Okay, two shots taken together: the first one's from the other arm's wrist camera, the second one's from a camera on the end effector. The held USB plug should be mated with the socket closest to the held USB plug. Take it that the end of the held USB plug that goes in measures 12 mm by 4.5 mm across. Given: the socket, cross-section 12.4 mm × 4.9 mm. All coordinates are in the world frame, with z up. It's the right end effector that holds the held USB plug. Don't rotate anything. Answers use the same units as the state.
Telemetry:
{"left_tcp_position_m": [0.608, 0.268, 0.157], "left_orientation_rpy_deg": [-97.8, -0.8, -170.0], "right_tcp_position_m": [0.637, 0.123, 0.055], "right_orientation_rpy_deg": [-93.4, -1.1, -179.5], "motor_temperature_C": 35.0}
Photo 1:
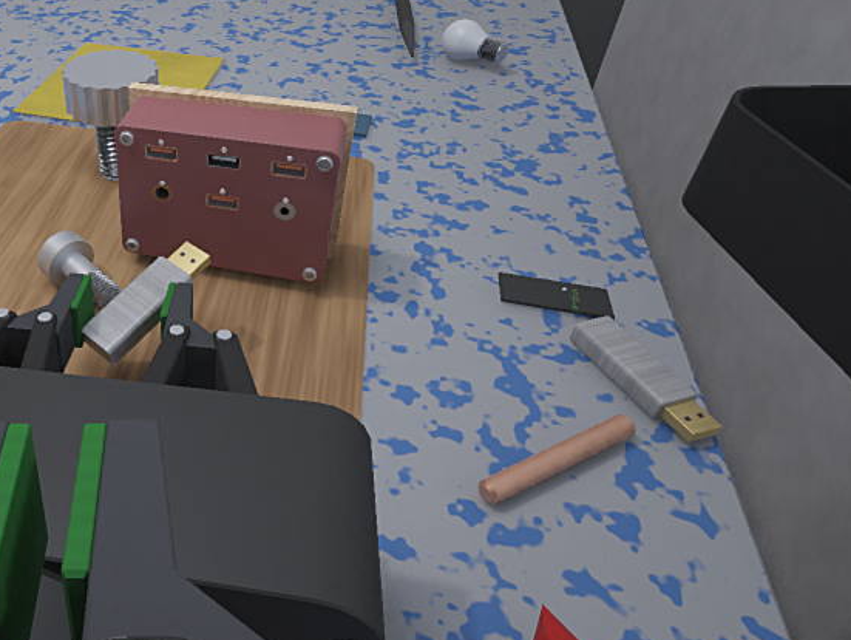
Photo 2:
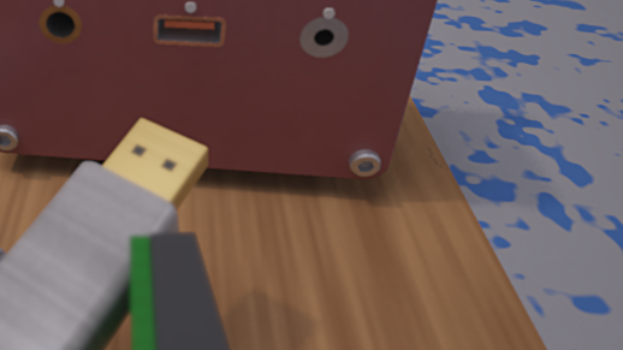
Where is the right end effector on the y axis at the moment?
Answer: 0.123
